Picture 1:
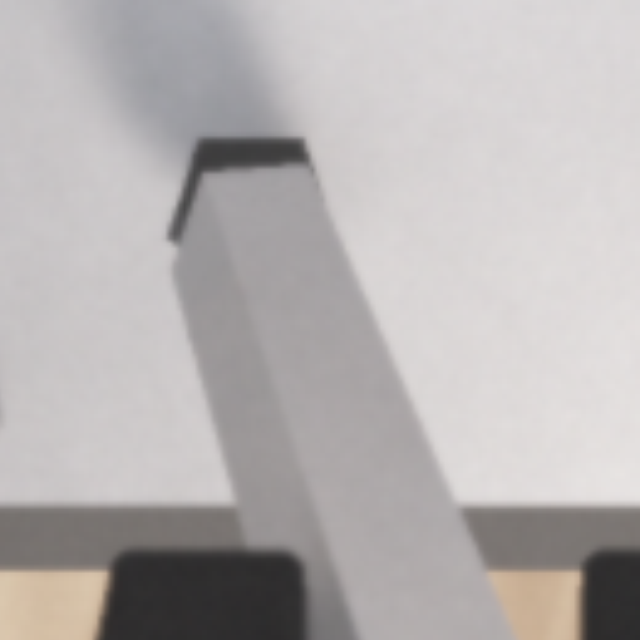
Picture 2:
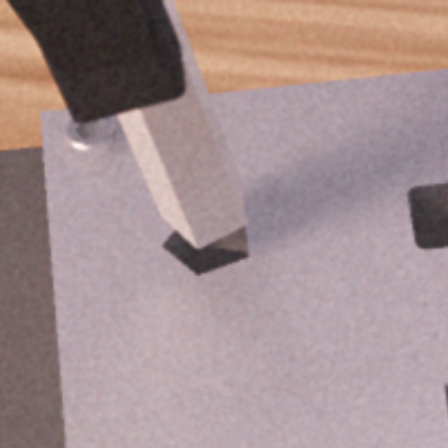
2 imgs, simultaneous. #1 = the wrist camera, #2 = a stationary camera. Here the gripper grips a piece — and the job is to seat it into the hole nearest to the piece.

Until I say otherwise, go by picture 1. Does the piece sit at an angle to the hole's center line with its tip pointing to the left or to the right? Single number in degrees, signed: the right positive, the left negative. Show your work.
Tip at (254, 235)
30 mm back along its center line: (360, 525)
If it were straight, that would be at (203, 446)
The difference has a component of 172.4 px to the right
At about 22.29 px/mm, that's 172.4 / 22.29 = 7.7 mm
Its rear end leans asin(7.7 / 30) = 15° that way, so its tip points to the left
=> -15
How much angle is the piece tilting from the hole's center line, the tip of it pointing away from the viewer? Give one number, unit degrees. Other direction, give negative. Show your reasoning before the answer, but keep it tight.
Tip at (254, 235)
30 mm back along its center line: (360, 525)
If it were straight, that would be at (203, 446)
The difference has a component of 49.2 px away from the viewer
At about 21.96 px/mm, that's 49.2 / 21.96 = 2.2 mm
Its rear end leans asin(2.2 / 30) = 4° that way, so its tip points toward the viewer
=> -4
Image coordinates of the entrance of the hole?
(251, 210)
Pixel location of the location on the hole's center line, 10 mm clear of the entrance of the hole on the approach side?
(237, 266)
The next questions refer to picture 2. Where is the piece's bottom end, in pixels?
(207, 209)
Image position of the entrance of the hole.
(208, 241)
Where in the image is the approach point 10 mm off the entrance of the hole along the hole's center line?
(200, 176)
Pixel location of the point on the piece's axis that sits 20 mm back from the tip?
(167, 111)
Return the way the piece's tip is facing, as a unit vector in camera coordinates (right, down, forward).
[0.10, 0.31, 0.95]
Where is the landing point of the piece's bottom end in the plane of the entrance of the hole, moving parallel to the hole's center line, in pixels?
(212, 244)
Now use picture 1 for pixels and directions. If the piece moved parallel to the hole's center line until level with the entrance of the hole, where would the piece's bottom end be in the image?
(261, 205)
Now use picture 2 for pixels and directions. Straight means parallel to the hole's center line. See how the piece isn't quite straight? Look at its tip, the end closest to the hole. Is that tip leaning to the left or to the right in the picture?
Right
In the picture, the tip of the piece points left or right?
right
